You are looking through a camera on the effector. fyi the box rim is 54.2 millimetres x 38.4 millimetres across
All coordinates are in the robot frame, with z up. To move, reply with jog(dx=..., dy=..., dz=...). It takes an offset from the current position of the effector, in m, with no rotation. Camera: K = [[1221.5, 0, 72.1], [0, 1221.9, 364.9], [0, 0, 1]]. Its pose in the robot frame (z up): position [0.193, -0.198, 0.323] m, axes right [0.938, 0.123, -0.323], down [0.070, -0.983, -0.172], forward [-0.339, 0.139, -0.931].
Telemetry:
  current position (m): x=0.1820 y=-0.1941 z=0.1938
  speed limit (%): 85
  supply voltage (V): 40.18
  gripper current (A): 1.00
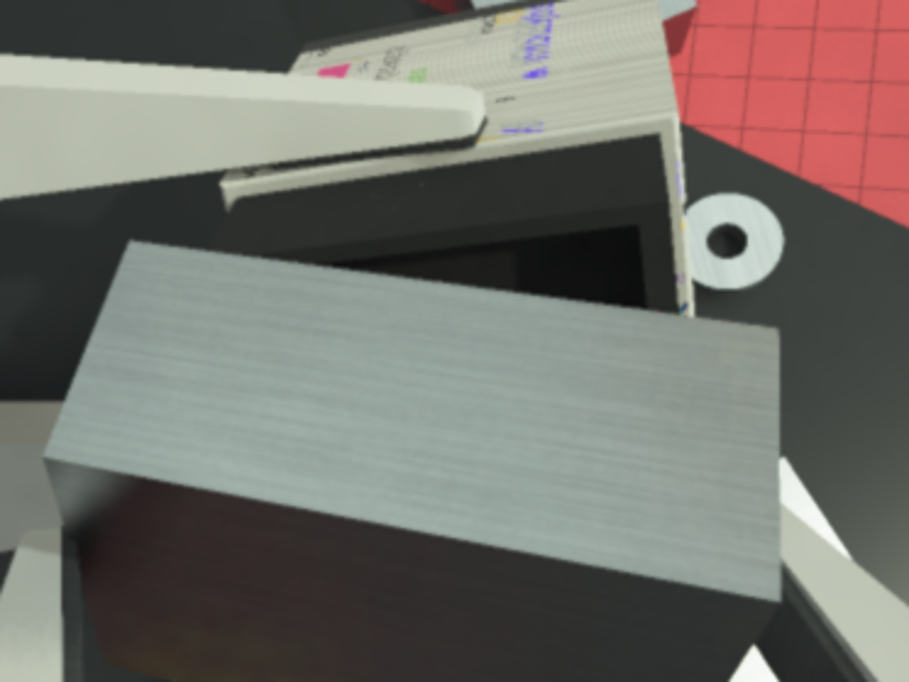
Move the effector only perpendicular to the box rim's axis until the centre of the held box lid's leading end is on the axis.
jog(dx=0.0012, dy=-0.0055, dz=-0.0047)
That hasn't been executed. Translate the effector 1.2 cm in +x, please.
jog(dx=0.0120, dy=0.0000, dz=0.0000)
